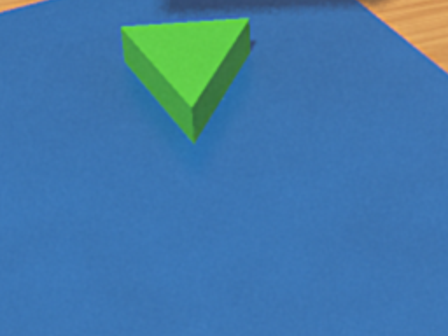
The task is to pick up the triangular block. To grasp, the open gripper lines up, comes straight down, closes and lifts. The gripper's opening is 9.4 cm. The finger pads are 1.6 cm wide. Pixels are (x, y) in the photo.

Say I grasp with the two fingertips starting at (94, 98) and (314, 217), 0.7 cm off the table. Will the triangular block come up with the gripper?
No
